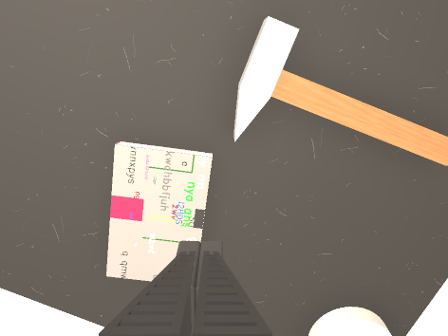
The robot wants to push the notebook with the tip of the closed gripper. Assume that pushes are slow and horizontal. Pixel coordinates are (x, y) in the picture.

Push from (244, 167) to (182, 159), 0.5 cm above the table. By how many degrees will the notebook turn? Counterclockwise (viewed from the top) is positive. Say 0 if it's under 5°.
20

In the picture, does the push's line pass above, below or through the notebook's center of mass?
Above it

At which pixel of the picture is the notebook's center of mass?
(158, 216)

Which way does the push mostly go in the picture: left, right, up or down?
left
